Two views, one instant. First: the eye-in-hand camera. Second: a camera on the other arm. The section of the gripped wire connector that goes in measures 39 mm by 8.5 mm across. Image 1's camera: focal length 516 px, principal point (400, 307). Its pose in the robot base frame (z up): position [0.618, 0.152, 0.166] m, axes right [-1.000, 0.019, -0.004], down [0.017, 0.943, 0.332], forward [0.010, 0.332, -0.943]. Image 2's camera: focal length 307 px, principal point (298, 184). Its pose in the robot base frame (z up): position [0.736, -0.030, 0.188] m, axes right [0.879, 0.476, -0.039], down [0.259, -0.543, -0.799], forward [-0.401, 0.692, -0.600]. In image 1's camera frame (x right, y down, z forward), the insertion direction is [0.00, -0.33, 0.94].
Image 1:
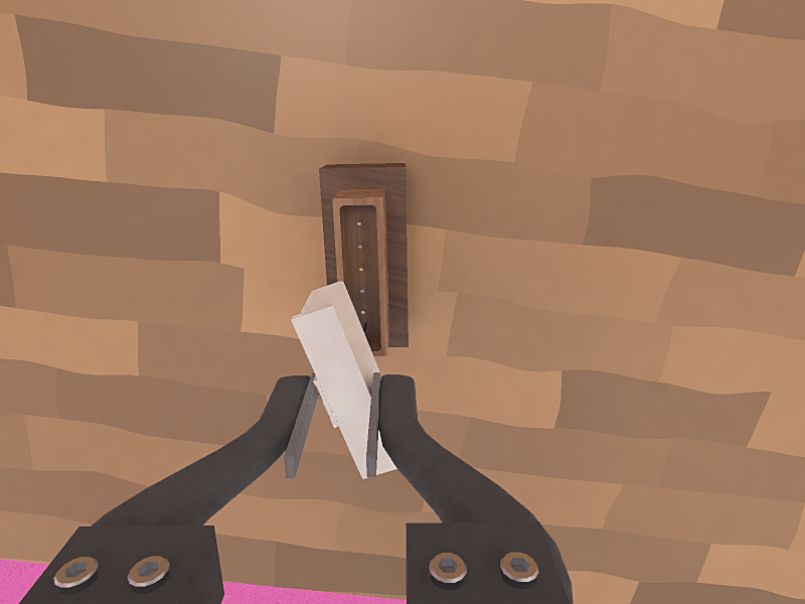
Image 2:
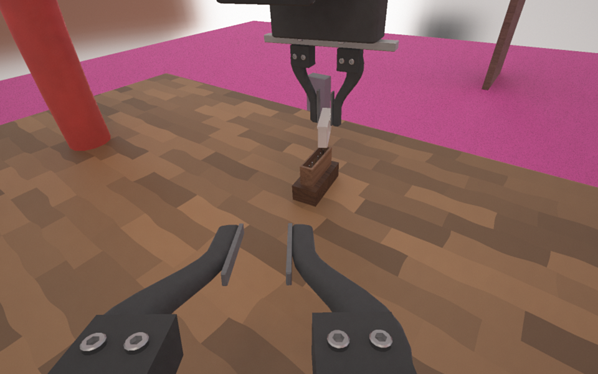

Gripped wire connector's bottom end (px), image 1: (355, 356)
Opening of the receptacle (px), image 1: (361, 282)
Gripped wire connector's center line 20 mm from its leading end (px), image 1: (349, 395)
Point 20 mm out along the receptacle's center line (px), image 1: (354, 307)
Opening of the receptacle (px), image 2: (316, 156)
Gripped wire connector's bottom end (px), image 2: (324, 137)
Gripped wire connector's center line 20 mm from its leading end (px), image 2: (324, 117)
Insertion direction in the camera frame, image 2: [0.04, 0.80, 0.60]
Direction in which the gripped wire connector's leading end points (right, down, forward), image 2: [0.05, 0.80, 0.59]
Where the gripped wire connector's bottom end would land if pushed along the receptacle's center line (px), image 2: (324, 148)
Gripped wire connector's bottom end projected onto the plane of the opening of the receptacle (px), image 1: (359, 337)
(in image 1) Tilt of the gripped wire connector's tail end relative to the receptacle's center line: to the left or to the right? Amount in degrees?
Right, 1 deg
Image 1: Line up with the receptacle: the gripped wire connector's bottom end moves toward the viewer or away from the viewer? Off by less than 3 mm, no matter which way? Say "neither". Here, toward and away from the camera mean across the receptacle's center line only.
Toward
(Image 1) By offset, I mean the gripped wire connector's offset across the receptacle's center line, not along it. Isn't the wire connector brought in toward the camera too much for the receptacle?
No
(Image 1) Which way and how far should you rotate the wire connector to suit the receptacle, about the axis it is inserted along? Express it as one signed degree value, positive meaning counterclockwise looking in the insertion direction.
-18°
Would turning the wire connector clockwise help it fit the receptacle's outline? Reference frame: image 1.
Yes.
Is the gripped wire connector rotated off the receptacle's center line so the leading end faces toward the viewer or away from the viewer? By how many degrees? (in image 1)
0 deg
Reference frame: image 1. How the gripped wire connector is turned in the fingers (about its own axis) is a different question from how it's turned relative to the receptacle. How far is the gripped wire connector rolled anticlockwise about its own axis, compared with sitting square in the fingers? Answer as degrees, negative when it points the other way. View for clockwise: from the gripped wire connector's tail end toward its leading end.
19
